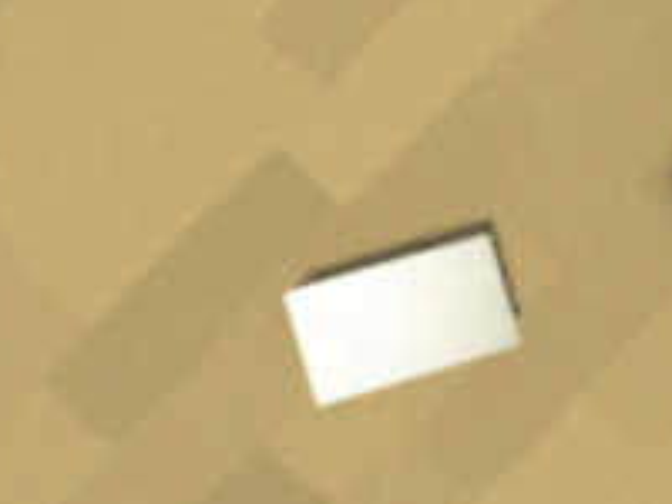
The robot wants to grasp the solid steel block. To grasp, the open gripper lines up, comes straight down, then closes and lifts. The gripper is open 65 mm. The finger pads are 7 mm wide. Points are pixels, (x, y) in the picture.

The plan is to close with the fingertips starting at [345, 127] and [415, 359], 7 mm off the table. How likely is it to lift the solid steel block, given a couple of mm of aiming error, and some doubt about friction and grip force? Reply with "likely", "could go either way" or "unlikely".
could go either way
